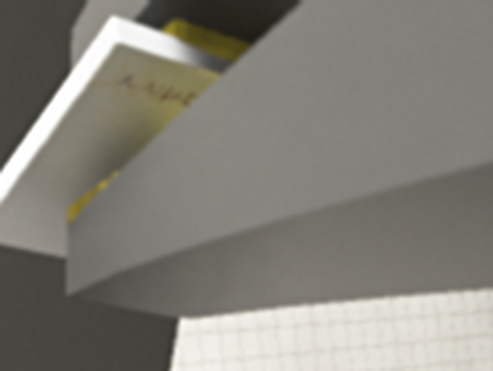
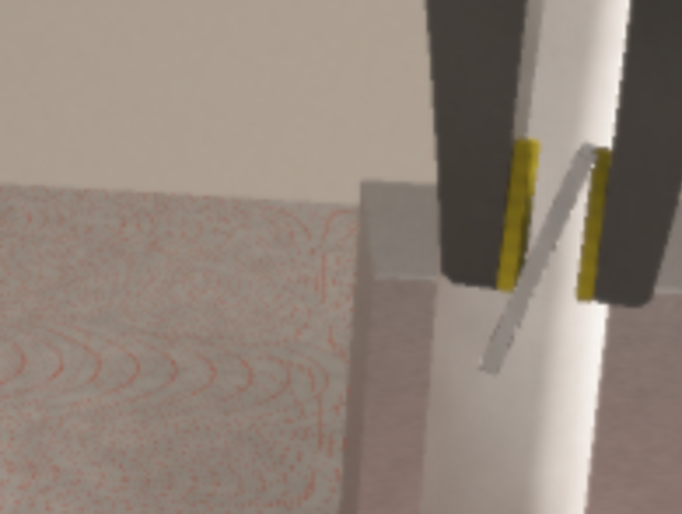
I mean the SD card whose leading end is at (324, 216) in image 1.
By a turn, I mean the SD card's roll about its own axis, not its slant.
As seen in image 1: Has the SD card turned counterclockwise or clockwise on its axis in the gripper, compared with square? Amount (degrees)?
counterclockwise, 18 degrees

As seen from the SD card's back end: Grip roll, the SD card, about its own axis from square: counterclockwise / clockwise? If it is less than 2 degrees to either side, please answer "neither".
counterclockwise

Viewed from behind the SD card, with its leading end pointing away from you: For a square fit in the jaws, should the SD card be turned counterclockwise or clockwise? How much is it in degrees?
clockwise, 18 degrees
